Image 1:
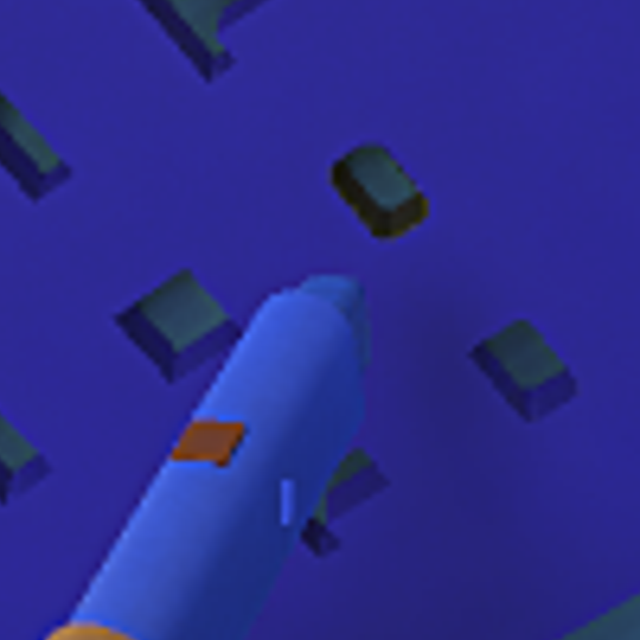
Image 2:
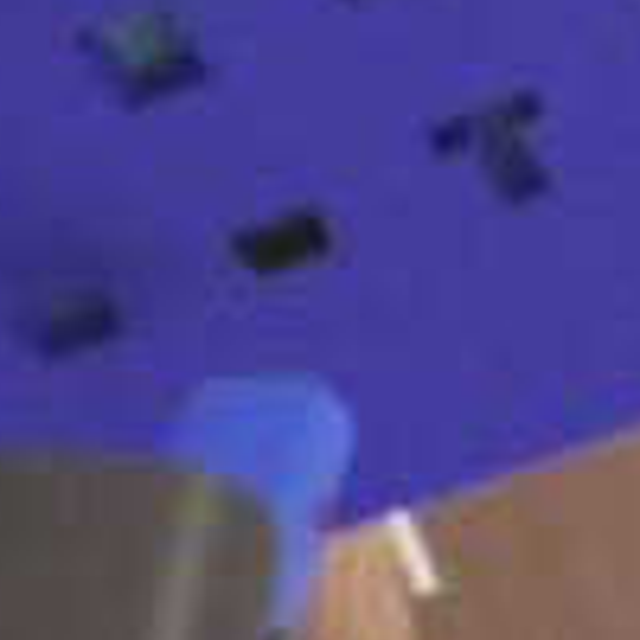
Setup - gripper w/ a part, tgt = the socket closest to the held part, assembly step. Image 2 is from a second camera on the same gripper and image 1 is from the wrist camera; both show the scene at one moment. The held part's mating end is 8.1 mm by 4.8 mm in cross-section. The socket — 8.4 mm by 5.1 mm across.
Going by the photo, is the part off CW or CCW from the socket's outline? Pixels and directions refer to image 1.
It's off 30° CW.

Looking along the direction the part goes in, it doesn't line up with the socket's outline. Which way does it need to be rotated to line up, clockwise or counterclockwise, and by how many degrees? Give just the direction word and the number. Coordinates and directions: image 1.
counterclockwise 30

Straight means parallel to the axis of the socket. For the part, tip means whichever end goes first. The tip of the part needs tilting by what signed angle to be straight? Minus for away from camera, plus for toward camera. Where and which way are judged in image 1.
-11°

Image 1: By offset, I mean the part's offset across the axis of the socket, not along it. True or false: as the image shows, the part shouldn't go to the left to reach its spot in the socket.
True

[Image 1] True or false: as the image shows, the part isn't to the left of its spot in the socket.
False

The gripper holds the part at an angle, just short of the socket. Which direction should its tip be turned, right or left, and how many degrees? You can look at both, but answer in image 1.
Left, 18 degrees

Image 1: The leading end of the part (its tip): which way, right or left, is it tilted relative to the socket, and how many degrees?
Right, 18°
